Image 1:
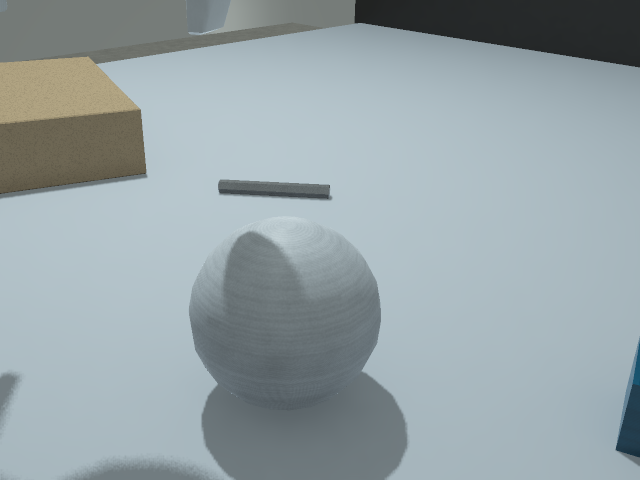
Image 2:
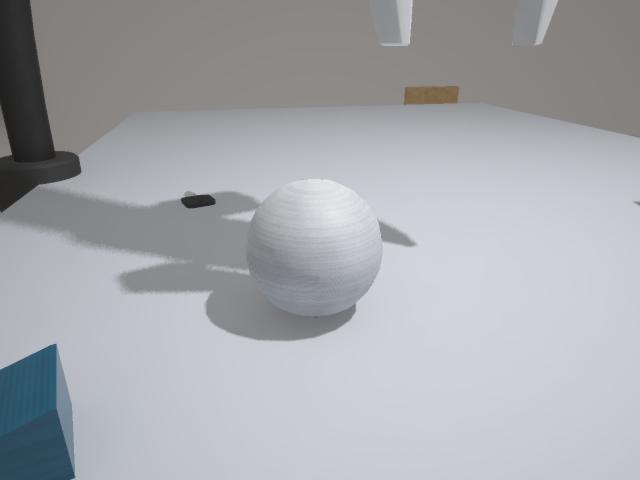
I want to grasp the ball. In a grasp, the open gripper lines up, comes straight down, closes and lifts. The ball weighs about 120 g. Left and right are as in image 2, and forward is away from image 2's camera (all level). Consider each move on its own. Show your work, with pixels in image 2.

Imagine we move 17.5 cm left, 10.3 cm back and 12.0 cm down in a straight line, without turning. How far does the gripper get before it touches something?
Path of the gripper's tip: (466, 45) to (89, 355)
Height above the table: 13.7 cm to 1.6 cm
After 13.6 cm, a finger hits the ball at (345, 188).
Answer: About 13.6 cm

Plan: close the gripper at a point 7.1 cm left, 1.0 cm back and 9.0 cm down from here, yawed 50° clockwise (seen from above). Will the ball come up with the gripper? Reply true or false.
Open fingertips: (256, 206) and (411, 222)
Their height above the table: 4.7 cm
Way in: clear.
The fingers overlap it by 2.1 cm from their tips.
They meet a corner or a slope.
That's too steep for friction to hold.
Answer: false

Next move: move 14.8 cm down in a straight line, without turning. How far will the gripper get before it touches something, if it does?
Path of the gripper's tip: (466, 45) to (440, 293)
Height above the table: 13.7 cm to -1.1 cm
After 9.0 cm, a finger hits the ball at (372, 218).
Answer: About 9.0 cm
